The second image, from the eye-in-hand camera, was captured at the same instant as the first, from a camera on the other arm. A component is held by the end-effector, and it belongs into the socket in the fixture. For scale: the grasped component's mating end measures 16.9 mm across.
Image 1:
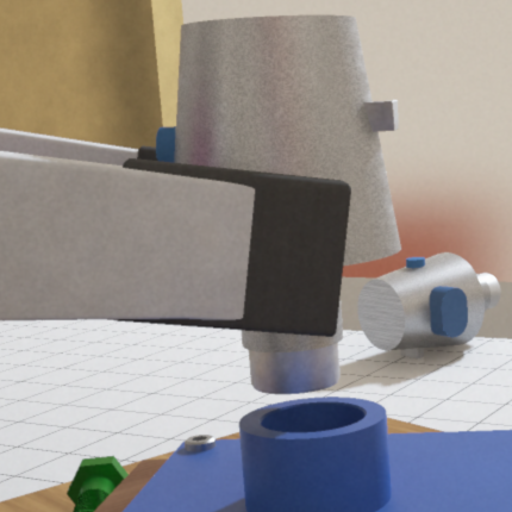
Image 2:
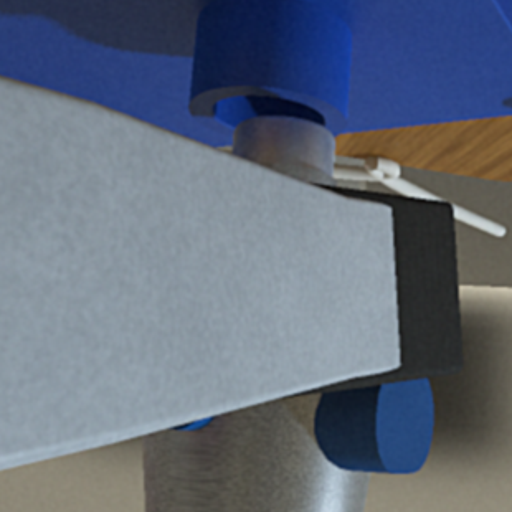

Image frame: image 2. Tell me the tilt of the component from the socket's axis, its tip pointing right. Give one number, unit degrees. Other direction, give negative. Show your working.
Tip at [284, 134]
50 mm back along its center line: [261, 438]
If it were straight, that would be at [261, 438]
The difference has a component of 0.0 px right
At about 6.48 px/mm, that's 0.0 / 6.48 = 0.0 mm
Its back end leans asin(0.0 / 50) = 0° that way
So: 0

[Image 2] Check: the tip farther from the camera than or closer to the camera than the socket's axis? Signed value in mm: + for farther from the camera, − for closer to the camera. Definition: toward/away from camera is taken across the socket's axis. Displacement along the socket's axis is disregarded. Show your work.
Image 2: tip at [284, 134], socket at [268, 118]
Image 1: tip at [296, 383], socket at [313, 416]
Let g be the gap along the axis, d the offset away from image 2's camera, and s the offset to the right in image 2
s ≈ 3.0 mm
In image 2 it looks 2.3 mm out along the axis: 0.94 g + 0.35 d = 2.3
In image 1 it looks -2.7 mm across the axis (right is positive): 0.74 d + 0.68 s = -2.7
Solving: g = 4.8 mm, d = -6.4 mm
So: -6.4
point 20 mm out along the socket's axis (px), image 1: [305, 310]
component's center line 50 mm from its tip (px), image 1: [276, 117]
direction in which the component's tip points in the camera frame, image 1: [0.05, 0.98, 0.17]
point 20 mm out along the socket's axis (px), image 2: [259, 229]
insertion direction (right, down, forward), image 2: [0.05, -0.98, 0.19]
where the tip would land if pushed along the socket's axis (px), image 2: [287, 106]
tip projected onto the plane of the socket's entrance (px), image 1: [297, 408]

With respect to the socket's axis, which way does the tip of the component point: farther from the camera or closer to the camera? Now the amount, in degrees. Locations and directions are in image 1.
0°
